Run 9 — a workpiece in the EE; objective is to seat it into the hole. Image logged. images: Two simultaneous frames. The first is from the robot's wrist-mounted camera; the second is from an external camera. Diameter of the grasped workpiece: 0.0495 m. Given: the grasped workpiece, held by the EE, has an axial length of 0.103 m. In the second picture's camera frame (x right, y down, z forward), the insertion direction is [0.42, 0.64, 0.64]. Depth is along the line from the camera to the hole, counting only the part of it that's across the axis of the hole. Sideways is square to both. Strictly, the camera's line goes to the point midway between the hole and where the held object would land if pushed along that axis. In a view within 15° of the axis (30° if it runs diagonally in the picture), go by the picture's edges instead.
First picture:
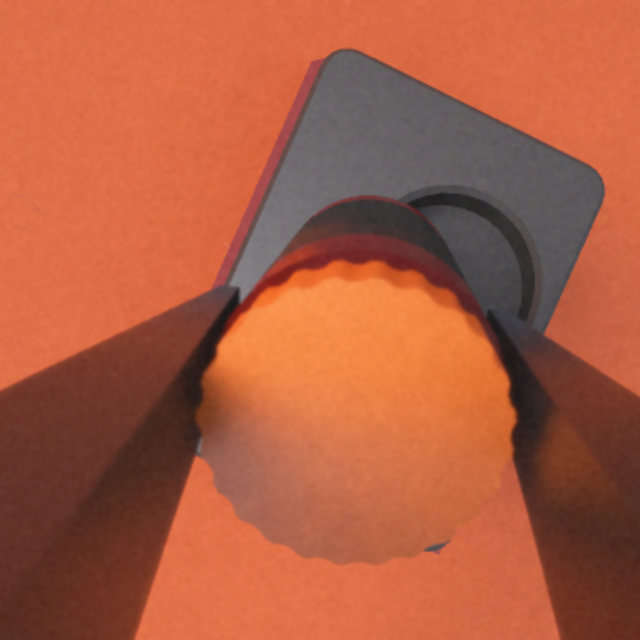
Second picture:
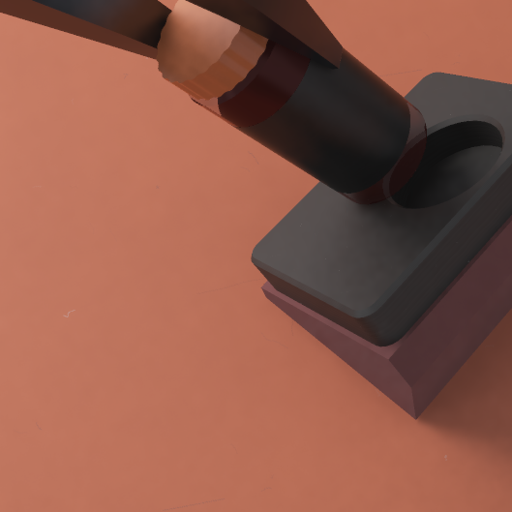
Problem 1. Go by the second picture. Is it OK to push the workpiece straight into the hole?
Not yet. Tilt the workpiece's tail end 15° right and 14° farther from the camera, pivoting on its leading end. Shift the workpiece 20.4 mm right and 14.7 mm closer to the camera. Then slide it straight in.
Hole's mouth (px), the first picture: [449, 280]
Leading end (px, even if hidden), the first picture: [369, 283]
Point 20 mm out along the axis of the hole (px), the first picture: [461, 270]
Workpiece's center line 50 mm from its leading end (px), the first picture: [365, 332]
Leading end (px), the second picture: [383, 154]
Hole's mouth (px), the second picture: [442, 159]
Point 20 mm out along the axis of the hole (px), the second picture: [421, 124]
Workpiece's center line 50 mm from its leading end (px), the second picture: [305, 98]
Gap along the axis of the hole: 9.3 mm
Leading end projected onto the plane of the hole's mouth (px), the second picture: [393, 169]
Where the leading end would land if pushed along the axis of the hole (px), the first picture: [368, 287]
